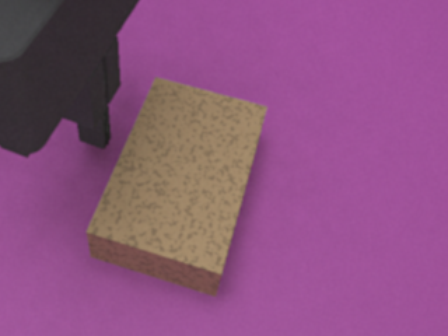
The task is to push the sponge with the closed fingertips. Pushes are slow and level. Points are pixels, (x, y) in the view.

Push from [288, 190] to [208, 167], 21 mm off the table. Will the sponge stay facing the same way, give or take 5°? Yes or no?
No

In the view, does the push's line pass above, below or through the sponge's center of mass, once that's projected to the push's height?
Above it

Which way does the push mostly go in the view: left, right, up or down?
left
